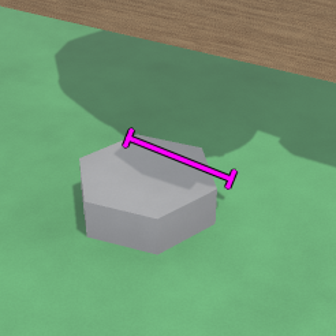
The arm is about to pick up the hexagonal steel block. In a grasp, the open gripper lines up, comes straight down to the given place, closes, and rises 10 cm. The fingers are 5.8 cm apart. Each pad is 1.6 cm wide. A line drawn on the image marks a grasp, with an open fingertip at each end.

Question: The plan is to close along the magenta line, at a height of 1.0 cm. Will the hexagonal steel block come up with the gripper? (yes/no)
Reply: no
